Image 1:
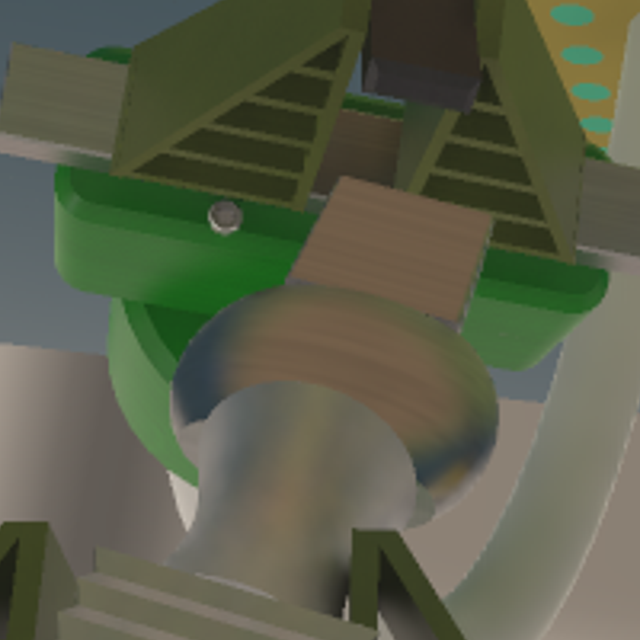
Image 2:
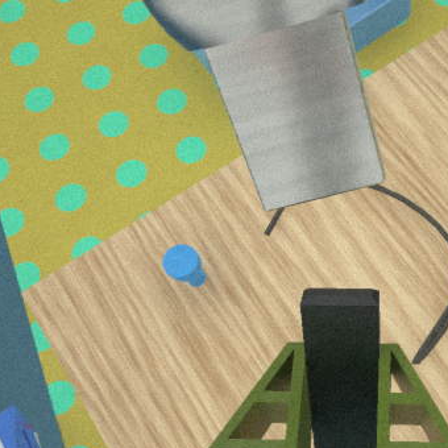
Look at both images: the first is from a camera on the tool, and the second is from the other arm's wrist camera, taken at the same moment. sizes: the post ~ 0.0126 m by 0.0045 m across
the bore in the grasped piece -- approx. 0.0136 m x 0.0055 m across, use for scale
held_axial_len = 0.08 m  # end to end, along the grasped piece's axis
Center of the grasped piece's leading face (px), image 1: (409, 229)
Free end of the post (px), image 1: (421, 90)
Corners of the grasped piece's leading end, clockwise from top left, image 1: (339, 172), (496, 214), (477, 284), (326, 243)
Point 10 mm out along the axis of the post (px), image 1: (424, 138)
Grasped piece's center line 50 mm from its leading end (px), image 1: (279, 535)
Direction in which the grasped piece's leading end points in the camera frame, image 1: [0.27, -0.61, 0.75]
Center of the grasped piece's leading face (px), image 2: (326, 187)
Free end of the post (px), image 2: (340, 292)
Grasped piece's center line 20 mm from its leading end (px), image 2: (277, 32)
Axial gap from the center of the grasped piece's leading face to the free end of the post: 20.2 mm
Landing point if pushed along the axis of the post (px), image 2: (333, 308)
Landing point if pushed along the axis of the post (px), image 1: (405, 127)
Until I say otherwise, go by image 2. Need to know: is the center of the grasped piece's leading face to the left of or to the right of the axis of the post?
Left
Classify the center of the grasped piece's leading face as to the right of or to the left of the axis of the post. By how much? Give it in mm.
Left, 1.2 mm
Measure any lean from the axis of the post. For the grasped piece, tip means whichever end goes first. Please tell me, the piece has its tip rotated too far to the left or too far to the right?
Too far to the right.
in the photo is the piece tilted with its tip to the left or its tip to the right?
right
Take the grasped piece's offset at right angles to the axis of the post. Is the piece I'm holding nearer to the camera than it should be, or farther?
It's nearer than it should be.
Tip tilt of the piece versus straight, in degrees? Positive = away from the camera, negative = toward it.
-4°
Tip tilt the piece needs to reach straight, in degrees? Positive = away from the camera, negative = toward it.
+4°
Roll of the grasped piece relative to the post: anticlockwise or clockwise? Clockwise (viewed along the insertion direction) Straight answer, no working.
Anticlockwise
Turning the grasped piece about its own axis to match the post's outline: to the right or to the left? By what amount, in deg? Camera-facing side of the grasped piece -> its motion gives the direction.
Left, 4°
